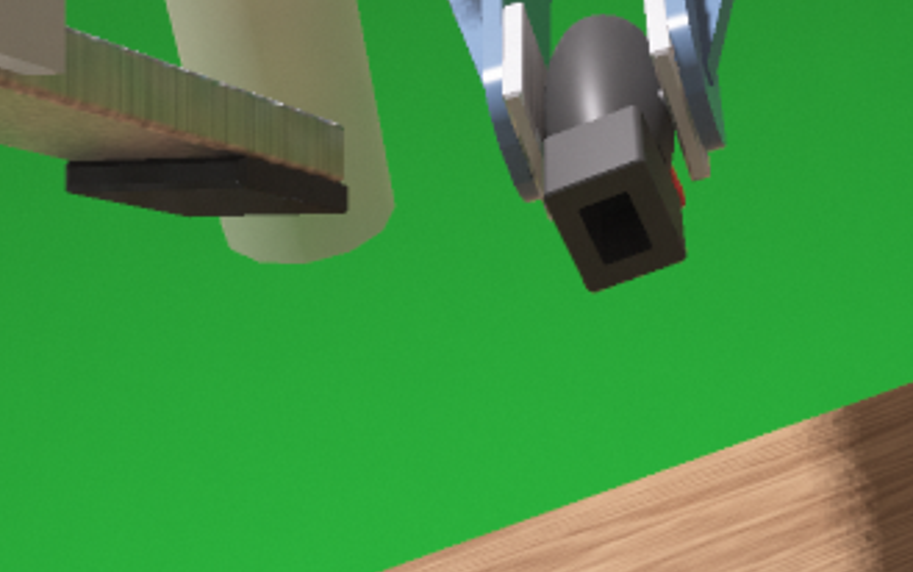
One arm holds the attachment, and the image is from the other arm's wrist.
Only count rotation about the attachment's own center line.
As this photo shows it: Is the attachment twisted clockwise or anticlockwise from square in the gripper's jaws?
anticlockwise
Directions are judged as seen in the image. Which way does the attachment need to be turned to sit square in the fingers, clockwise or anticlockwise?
clockwise
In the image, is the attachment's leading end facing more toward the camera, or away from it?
toward
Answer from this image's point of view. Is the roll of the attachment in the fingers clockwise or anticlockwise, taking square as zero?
anticlockwise
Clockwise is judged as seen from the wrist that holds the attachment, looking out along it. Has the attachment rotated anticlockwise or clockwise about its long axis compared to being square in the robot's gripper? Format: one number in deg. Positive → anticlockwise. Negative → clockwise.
-5
